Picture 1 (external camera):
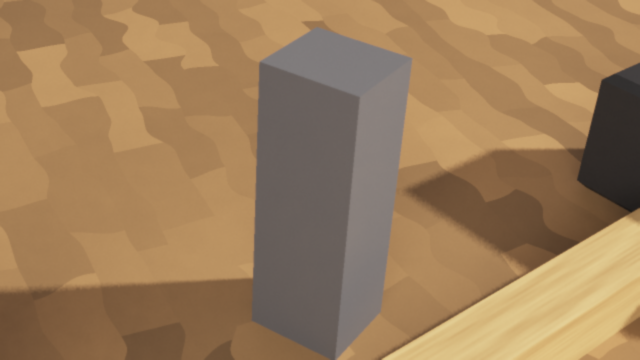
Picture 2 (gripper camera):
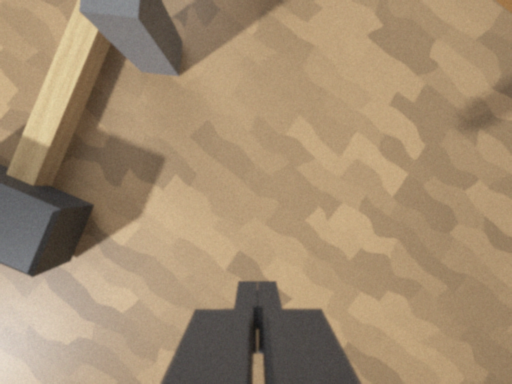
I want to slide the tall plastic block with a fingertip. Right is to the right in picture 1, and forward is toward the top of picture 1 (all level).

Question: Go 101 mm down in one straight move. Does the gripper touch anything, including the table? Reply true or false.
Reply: false
